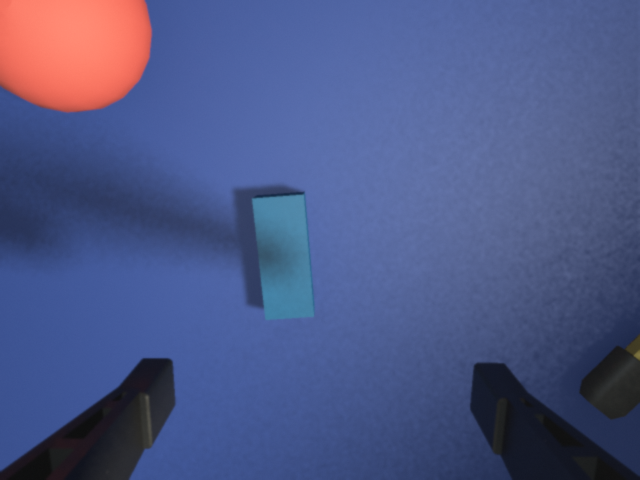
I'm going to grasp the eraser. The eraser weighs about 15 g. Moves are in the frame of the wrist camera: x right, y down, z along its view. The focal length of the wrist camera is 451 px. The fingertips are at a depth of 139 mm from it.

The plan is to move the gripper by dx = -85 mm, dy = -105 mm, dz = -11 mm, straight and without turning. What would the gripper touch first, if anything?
Nothing

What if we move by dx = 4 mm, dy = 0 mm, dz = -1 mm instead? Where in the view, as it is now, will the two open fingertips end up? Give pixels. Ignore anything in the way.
(187, 383) and (486, 388)

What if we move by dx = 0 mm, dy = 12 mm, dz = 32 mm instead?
(202, 387) and (442, 391)

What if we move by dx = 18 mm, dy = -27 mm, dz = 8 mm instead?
(237, 290) and (517, 293)
